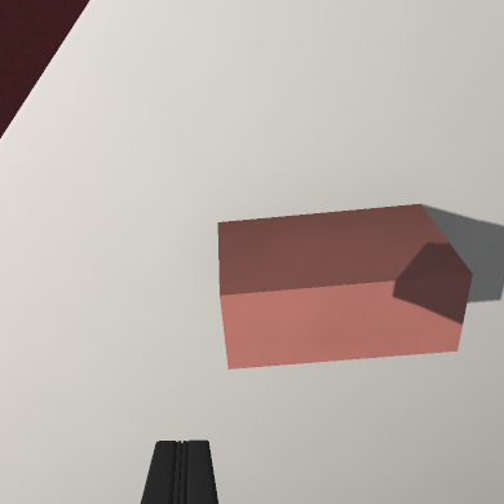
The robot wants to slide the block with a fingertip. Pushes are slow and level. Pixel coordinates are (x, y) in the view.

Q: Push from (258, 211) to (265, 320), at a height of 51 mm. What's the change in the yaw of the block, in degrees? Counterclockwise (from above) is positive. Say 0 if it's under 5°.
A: 33
